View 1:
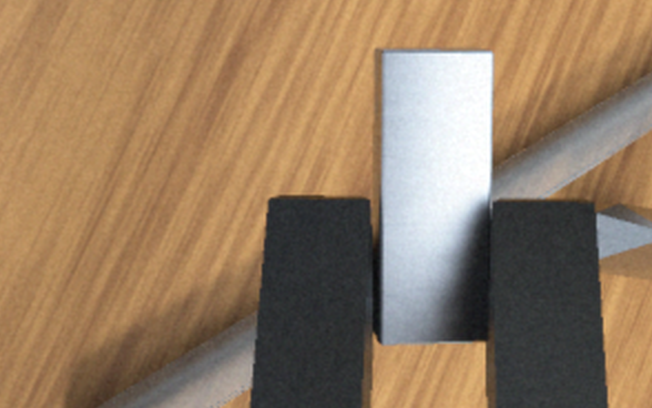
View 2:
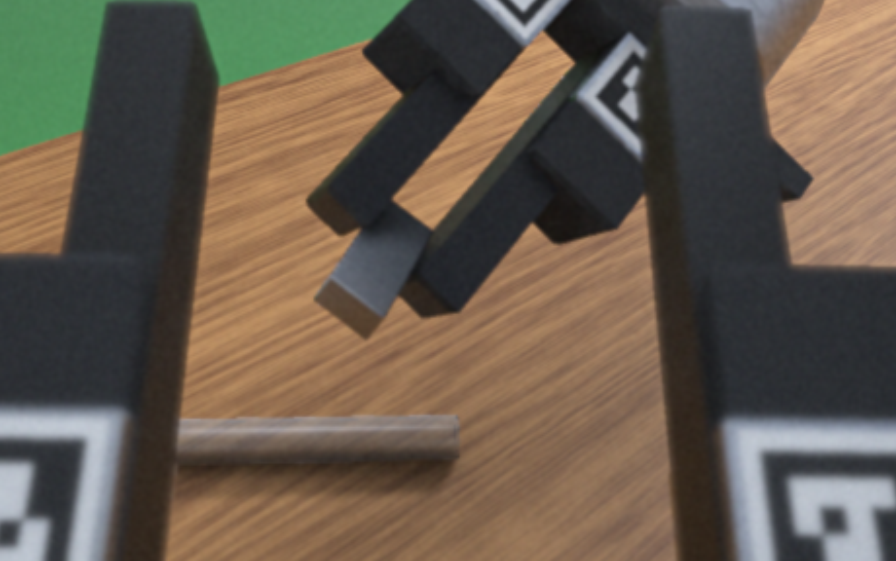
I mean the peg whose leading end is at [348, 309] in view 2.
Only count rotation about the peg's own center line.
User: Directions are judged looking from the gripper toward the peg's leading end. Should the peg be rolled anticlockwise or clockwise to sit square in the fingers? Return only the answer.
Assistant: Anticlockwise
